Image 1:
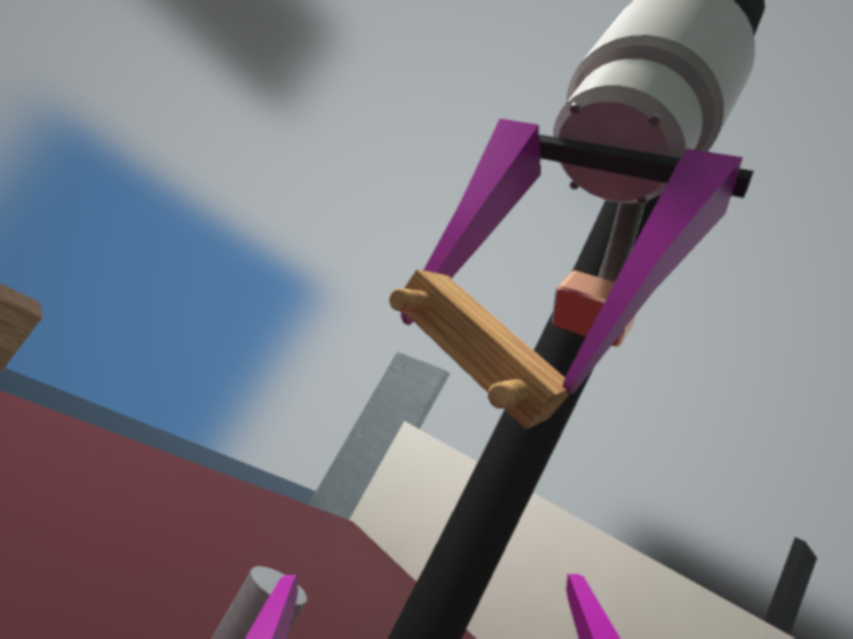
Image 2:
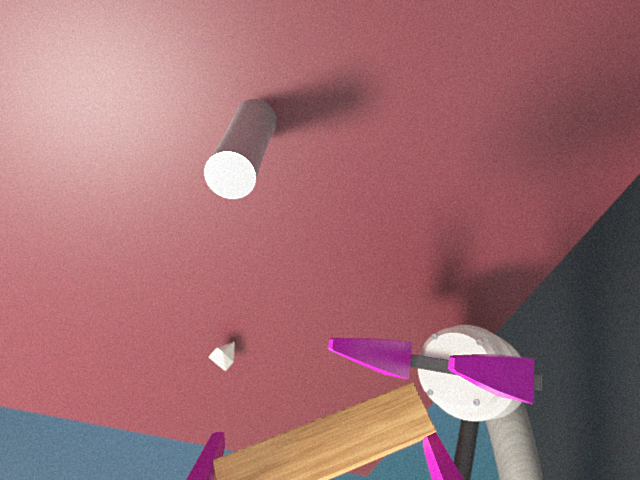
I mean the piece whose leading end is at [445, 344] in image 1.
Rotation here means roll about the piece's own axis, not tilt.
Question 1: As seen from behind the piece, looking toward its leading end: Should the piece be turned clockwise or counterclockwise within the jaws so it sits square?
clockwise
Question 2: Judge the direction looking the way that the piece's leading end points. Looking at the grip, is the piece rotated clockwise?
no
